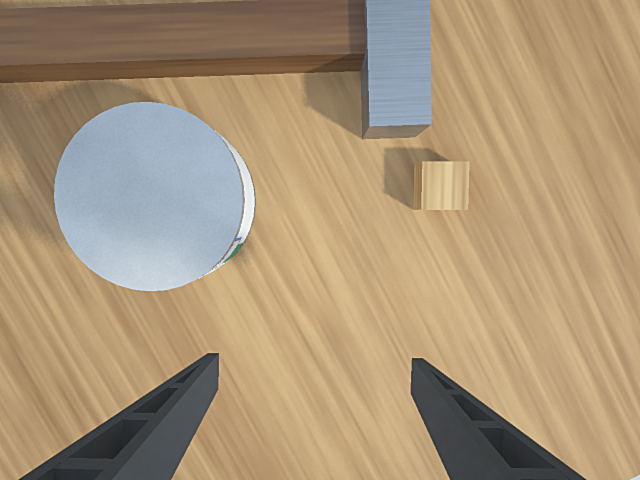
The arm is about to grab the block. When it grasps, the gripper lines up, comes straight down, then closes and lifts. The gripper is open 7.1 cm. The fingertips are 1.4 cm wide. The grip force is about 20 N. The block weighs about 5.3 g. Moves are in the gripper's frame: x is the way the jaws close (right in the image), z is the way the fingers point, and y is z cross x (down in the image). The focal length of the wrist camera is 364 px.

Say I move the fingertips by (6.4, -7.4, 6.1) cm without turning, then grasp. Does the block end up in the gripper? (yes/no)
yes

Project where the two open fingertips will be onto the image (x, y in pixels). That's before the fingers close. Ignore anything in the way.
(374, 186) and (509, 189)

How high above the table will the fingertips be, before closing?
0.9 cm
